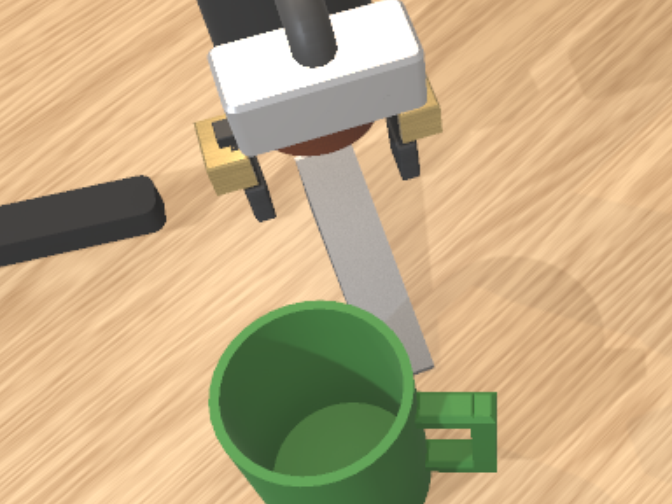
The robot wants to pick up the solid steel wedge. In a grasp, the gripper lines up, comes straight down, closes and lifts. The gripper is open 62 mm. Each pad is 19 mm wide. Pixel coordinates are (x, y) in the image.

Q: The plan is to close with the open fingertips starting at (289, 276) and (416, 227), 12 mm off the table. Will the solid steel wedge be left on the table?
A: No
